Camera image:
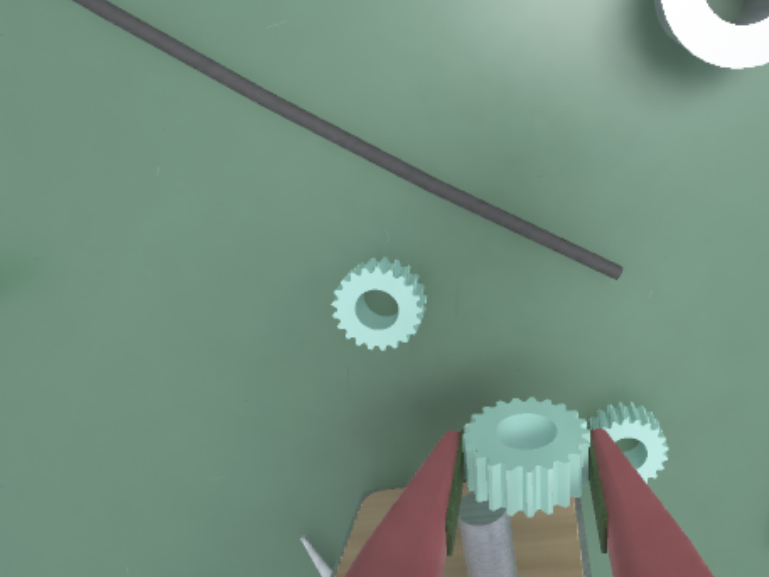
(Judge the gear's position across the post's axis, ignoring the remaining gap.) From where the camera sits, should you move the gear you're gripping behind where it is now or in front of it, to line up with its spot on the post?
Behind

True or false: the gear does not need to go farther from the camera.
False

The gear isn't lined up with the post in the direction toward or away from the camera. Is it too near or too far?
Too near

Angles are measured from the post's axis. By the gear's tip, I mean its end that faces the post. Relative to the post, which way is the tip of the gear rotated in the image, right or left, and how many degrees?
Left, 5 degrees

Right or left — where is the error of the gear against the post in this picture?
Right

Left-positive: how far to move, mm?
13 mm

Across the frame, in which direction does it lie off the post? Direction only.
right
